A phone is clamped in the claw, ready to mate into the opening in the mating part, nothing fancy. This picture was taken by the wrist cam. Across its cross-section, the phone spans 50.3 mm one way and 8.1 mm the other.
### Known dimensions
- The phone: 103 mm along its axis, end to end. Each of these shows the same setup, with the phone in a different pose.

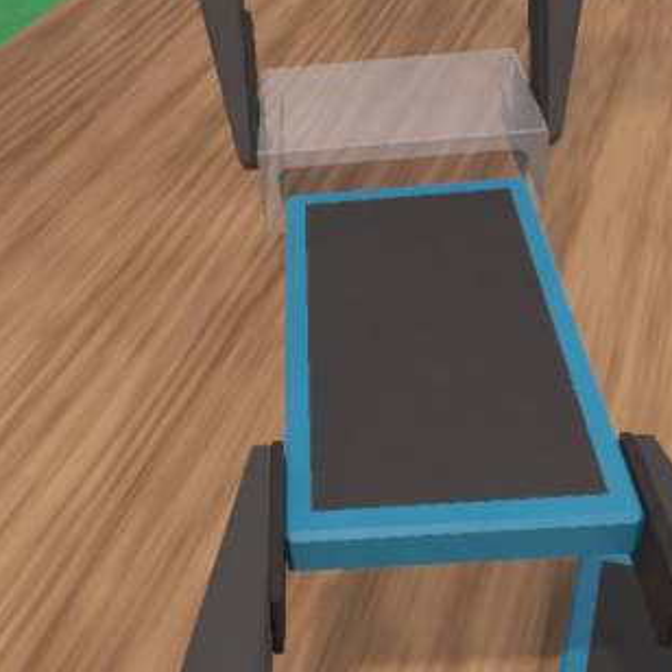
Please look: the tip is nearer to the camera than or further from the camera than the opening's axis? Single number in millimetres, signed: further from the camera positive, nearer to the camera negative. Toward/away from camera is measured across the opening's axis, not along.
+1
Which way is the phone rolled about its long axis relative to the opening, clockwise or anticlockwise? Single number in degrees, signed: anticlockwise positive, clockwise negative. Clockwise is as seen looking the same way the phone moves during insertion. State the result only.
0
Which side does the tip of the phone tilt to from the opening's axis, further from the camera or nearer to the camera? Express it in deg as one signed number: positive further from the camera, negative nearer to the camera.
0
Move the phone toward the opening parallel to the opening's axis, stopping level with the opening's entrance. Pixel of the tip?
(402,187)

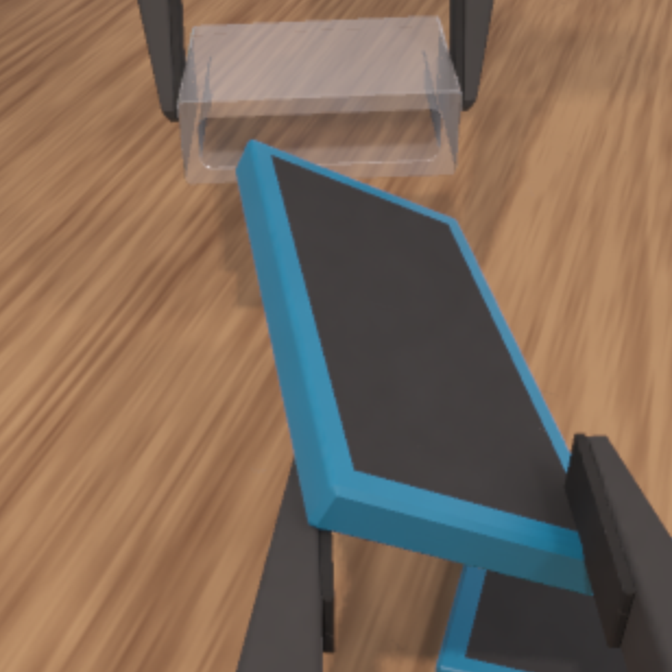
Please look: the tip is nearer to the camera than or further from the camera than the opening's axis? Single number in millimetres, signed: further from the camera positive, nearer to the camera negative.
+5
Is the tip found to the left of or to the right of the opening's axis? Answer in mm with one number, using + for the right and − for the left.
+6
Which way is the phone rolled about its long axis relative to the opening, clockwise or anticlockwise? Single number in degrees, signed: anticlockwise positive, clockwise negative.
-28
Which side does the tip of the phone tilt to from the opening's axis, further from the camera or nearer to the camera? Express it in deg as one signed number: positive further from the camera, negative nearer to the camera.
-2
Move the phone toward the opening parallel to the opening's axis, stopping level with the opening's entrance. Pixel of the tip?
(346,156)

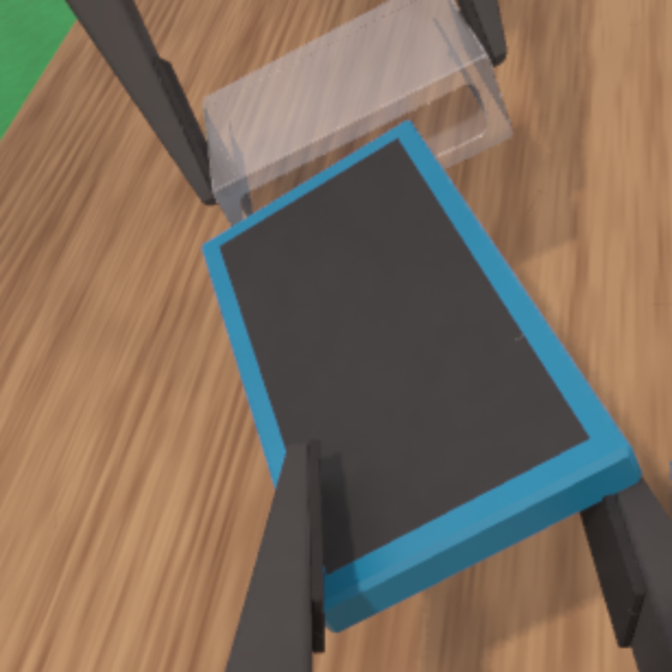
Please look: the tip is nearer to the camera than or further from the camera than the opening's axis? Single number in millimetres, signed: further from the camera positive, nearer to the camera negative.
+2
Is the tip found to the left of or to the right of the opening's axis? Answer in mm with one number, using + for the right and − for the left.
-12
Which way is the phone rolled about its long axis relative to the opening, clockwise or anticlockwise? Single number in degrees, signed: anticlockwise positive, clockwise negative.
+3
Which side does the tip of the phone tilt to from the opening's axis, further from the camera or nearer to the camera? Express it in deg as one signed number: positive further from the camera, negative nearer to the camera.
-3
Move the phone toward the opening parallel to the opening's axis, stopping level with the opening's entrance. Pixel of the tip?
(308,190)

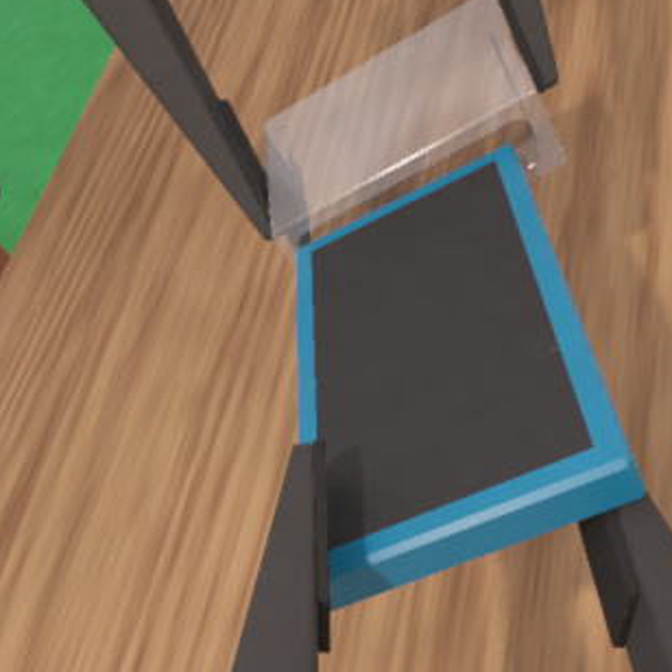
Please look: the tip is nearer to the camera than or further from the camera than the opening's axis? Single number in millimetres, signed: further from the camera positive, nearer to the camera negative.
+2
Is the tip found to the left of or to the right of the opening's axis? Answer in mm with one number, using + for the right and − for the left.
-3
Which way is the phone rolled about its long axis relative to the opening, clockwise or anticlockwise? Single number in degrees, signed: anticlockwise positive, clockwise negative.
-2
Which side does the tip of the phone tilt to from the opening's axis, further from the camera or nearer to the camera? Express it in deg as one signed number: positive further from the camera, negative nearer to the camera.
+8
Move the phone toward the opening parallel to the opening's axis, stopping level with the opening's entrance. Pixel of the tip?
(405,210)

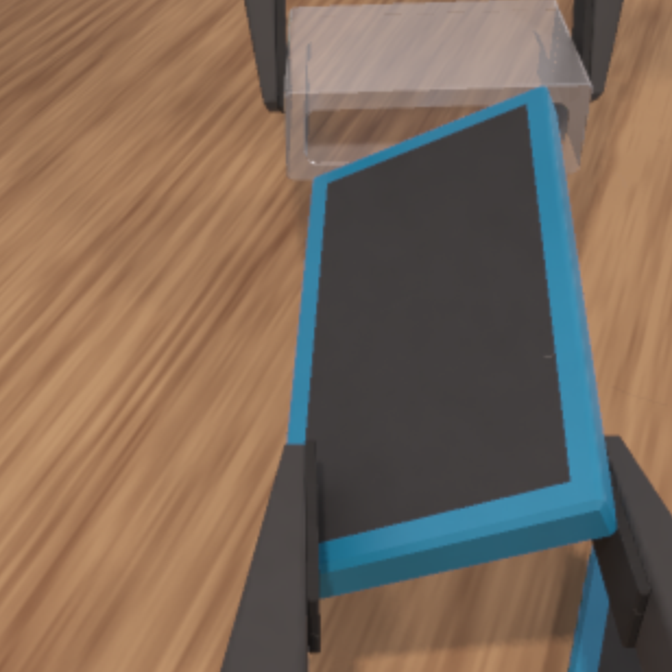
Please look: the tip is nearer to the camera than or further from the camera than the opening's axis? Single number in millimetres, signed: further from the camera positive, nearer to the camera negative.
0
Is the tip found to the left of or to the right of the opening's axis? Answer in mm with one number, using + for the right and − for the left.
-1
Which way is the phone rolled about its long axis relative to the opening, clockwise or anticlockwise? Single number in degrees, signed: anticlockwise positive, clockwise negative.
+25
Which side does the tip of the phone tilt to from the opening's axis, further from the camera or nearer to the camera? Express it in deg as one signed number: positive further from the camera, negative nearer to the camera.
-6
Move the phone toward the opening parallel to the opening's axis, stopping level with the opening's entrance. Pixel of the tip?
(428,137)

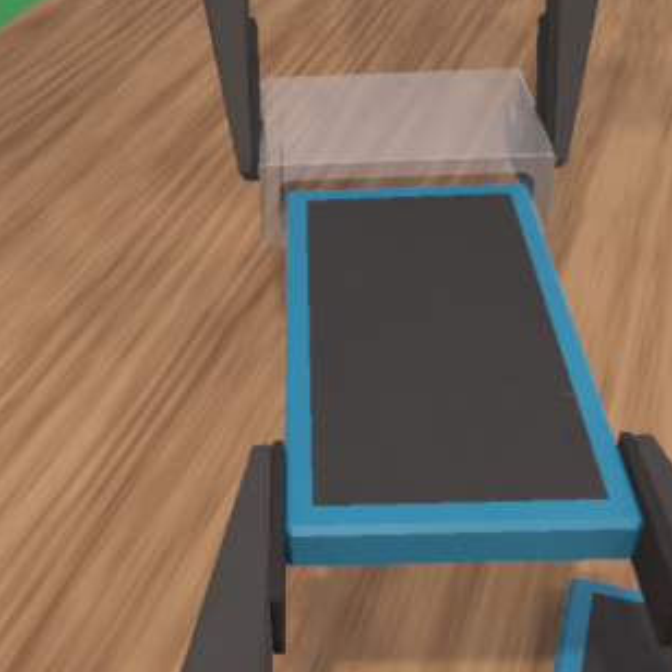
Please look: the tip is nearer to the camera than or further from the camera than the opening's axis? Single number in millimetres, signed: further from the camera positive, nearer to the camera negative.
0
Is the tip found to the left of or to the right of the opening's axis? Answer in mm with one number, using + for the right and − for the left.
0
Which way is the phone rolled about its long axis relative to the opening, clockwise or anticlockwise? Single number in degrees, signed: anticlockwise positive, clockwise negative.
0
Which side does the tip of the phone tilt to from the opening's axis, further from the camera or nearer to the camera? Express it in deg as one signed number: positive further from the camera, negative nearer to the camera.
0
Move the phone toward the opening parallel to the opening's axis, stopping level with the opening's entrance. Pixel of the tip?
(405,202)

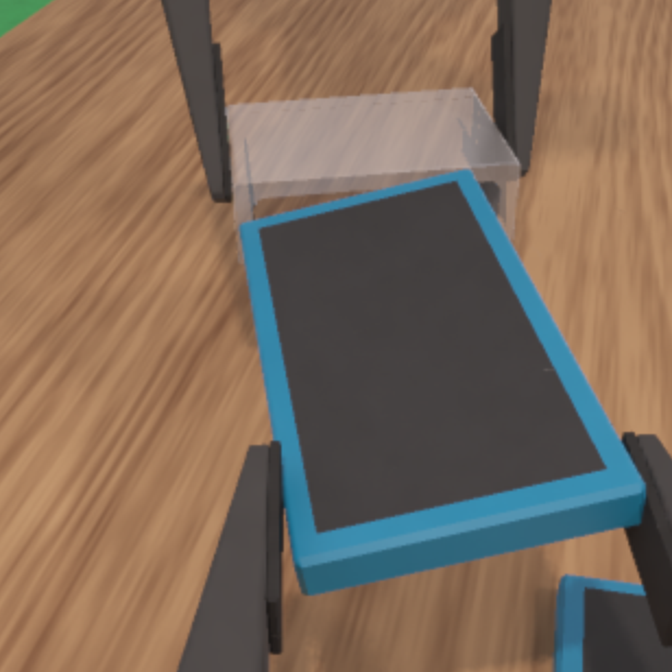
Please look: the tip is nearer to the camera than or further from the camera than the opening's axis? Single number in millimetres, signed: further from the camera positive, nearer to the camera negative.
-4
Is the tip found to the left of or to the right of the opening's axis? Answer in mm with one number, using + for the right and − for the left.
-4
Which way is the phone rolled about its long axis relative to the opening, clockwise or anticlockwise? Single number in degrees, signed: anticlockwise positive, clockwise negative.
+9
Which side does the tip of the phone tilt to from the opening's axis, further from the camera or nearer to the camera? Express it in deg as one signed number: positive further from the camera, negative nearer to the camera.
-2
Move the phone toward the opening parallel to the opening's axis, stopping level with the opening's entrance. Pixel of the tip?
(354,206)

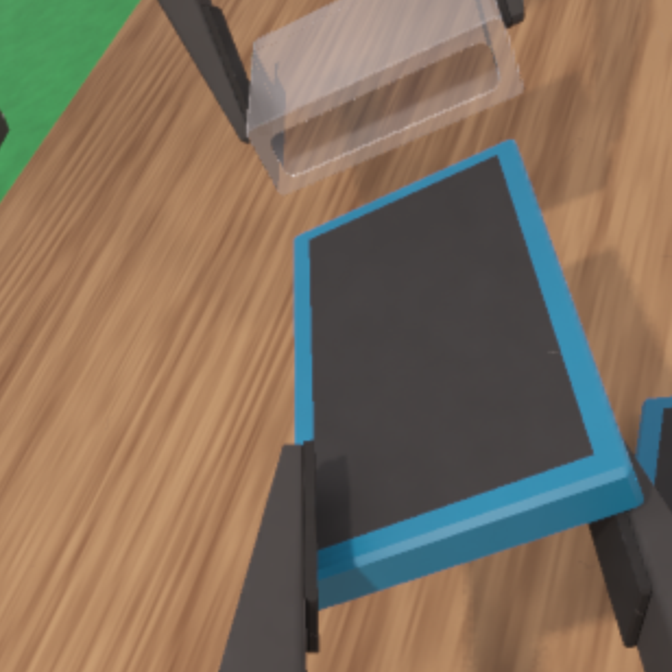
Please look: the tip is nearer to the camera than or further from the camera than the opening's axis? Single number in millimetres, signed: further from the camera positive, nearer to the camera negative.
+5
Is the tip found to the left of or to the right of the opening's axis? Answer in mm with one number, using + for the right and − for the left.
+3
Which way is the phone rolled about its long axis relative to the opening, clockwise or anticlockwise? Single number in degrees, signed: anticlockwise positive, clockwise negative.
+1
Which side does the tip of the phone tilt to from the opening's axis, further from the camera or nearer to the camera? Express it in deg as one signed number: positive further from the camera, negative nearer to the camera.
+5
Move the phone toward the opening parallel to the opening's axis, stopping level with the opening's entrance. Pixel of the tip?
(397,130)
